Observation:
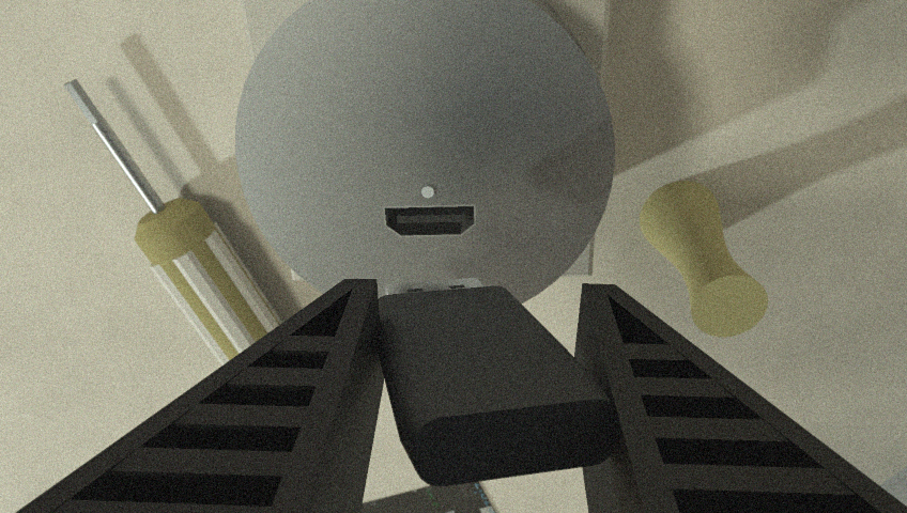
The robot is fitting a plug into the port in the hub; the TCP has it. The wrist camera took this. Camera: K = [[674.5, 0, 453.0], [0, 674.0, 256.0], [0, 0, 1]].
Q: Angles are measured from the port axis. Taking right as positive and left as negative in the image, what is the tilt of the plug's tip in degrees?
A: -11.6°
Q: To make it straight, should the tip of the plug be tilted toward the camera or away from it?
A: The tip should be tilted 17.8° toward the camera.
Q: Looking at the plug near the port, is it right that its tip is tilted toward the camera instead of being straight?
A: No
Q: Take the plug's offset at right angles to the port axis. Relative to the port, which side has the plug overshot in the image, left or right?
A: Right
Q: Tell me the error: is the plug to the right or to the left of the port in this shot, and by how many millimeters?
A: To the right, 2.0 millimeters
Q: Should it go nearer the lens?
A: Yes
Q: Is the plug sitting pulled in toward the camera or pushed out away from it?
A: Pushed out away from the camera, 5.4 mm.
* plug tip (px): (431, 294)
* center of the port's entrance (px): (429, 221)
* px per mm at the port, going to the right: 6.0
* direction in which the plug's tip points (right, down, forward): [-0.20, -0.23, 0.95]
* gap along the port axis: 13.7 mm
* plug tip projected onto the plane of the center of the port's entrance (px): (437, 250)
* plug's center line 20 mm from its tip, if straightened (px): (420, 380)
